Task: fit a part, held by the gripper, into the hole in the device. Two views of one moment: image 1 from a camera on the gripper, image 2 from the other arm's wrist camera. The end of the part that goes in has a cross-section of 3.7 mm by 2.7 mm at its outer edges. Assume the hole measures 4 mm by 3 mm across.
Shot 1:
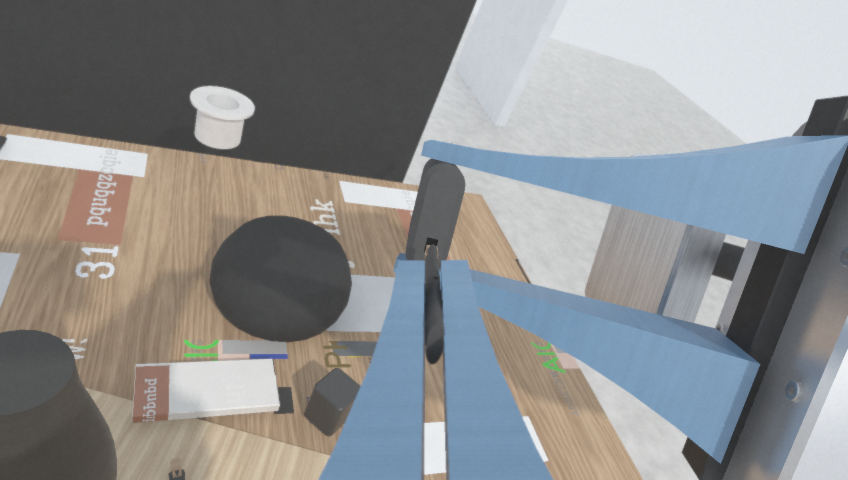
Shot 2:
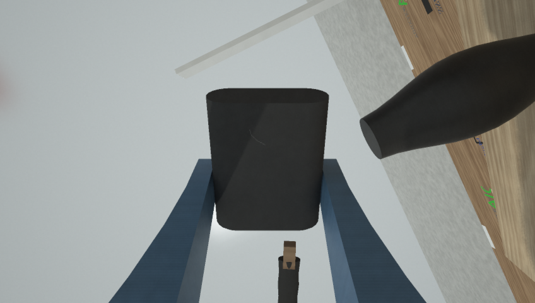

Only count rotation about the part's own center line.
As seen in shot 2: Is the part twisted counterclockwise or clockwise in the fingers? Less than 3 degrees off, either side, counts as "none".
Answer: counterclockwise
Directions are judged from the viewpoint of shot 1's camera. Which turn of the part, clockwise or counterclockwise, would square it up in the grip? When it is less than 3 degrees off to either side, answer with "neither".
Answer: counterclockwise
